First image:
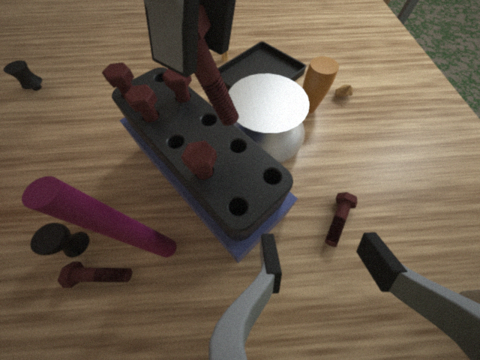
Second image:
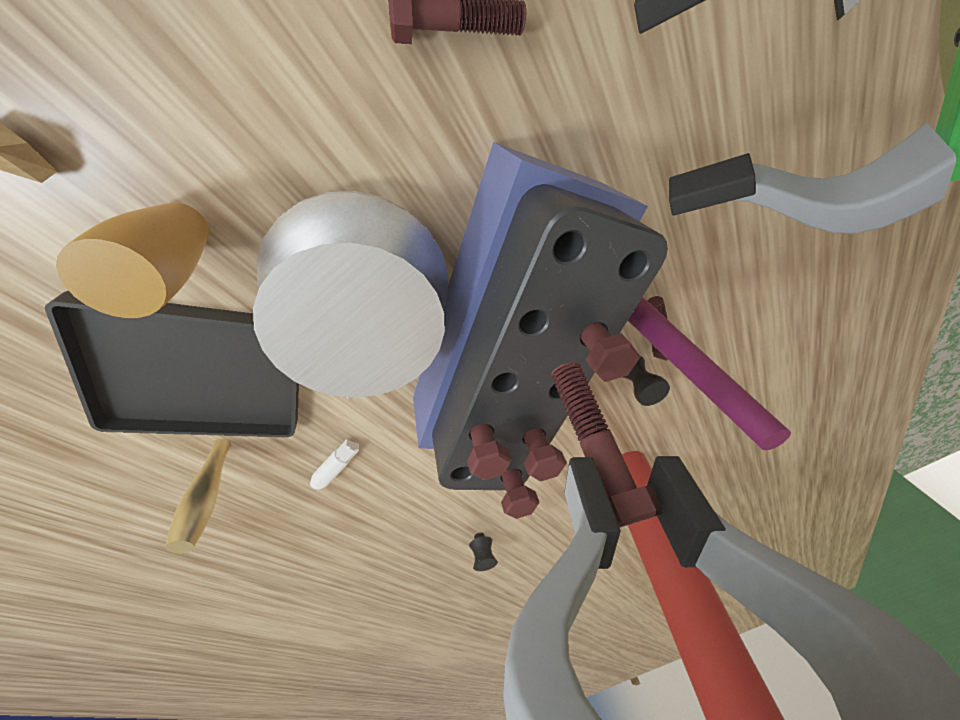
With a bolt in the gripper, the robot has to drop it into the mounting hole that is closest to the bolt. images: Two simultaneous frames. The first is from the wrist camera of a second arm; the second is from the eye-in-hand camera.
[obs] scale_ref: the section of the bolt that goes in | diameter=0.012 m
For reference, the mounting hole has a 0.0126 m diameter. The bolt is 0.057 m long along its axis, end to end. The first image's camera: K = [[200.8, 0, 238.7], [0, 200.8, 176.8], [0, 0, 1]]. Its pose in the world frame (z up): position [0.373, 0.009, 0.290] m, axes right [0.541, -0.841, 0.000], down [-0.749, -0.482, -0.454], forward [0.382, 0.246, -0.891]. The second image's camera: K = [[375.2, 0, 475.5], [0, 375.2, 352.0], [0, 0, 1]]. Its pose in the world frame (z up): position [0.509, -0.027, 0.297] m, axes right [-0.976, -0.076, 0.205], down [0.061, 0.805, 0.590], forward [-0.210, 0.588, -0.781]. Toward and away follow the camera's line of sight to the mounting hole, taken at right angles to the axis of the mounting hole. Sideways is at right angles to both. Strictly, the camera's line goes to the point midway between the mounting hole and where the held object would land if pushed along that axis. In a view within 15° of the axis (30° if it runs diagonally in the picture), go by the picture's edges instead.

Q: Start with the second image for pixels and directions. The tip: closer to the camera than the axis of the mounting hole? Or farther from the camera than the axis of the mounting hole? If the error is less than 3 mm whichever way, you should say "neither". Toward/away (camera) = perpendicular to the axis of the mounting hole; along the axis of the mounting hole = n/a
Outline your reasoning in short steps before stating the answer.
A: The second image: tip at (565, 369), mounting hole at (533, 323)
The first image: tip at (230, 119), mounting hole at (237, 145)
Let g be the gap along the axis, d the offset away from the second image's camera, and s the offset to the right in the second image
s ≈ 1.0 mm
In the second image it looks 21.6 mm out along the axis: 0.62 g + 0.78 d = 21.6
In the first image it looks -4.5 mm across the axis (right is positive): -1.0 d + 0.04 s = -4.5
Solving: g = 29.1 mm, d = 4.5 mm
So: farther

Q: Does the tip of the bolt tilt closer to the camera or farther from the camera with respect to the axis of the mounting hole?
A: closer

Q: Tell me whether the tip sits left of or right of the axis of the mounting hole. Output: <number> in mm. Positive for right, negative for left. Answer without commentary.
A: 1.0
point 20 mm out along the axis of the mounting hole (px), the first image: (237, 127)
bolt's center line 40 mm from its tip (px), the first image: (198, 55)
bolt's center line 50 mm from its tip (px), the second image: (623, 501)
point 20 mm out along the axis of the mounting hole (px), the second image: (550, 349)
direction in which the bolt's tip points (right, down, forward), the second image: [-0.25, -0.83, 0.50]
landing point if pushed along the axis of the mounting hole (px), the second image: (539, 328)
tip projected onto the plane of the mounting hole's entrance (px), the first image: (231, 146)
